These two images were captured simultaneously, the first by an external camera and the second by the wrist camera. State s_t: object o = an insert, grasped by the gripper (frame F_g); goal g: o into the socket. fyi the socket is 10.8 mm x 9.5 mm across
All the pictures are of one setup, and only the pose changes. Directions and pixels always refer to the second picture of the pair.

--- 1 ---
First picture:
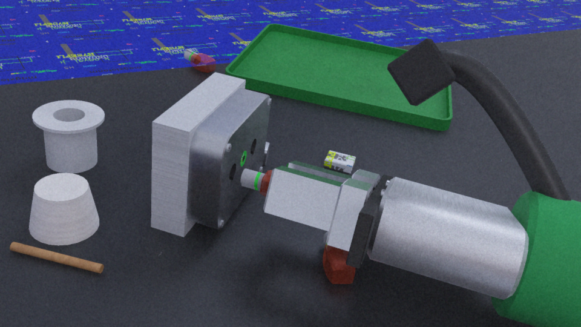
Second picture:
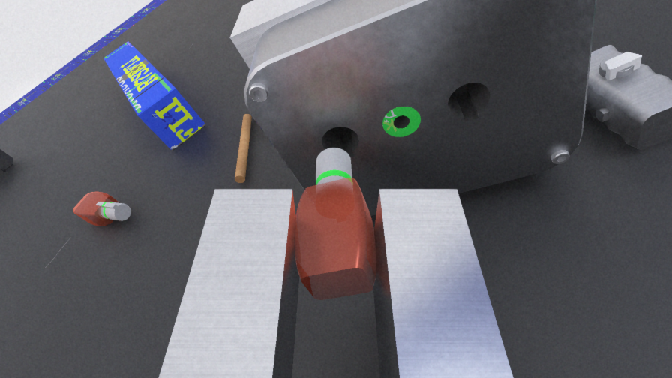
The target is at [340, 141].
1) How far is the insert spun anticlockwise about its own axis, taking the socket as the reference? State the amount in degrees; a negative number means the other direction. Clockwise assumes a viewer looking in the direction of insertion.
-5
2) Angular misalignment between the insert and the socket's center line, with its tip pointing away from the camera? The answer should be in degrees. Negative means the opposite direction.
0
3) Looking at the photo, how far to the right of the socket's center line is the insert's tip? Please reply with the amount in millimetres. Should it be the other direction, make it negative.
-1.8
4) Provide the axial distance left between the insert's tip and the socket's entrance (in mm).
6.6 mm

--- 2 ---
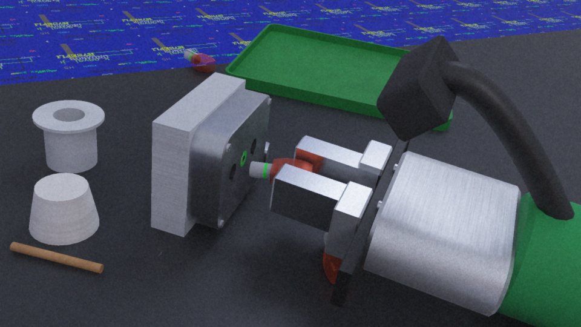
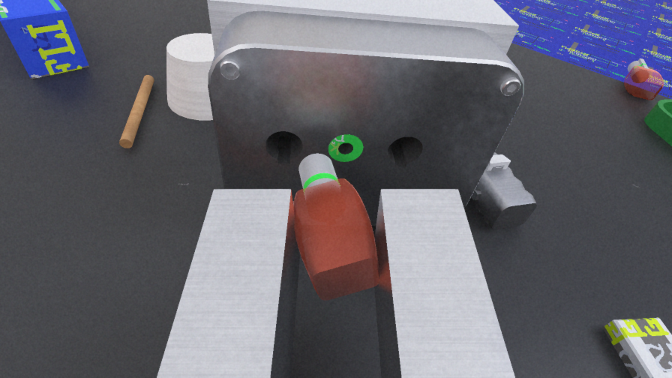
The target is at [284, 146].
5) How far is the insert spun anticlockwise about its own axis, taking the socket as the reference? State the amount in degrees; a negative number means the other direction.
+16
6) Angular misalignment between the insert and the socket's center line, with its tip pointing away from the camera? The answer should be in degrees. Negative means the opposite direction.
+4
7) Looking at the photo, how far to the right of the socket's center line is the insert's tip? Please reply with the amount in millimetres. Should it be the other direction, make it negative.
+7.8
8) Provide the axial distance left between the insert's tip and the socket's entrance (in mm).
7.4 mm

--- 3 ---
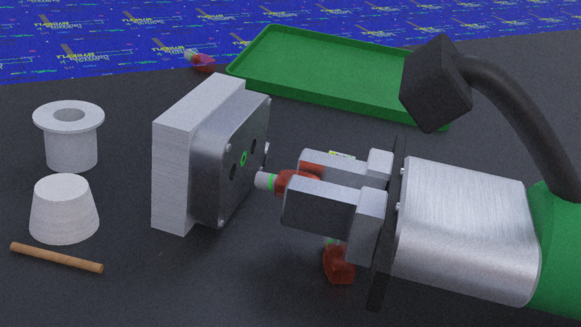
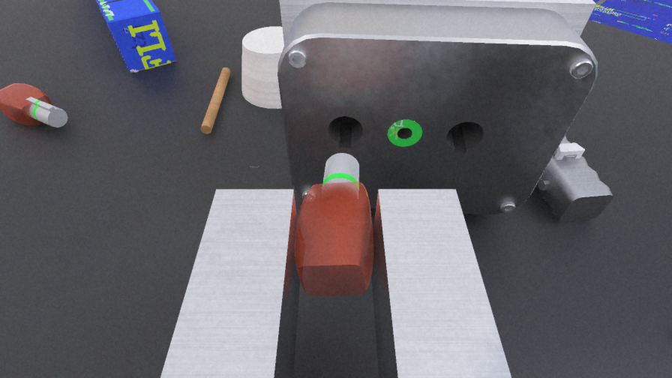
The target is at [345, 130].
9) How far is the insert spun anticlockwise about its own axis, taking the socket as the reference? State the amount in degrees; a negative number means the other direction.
+9
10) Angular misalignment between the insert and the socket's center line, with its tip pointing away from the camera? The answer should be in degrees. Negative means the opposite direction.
+5
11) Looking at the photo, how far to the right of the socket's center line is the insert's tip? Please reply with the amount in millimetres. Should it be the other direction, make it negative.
+0.1
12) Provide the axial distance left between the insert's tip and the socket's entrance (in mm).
13.7 mm
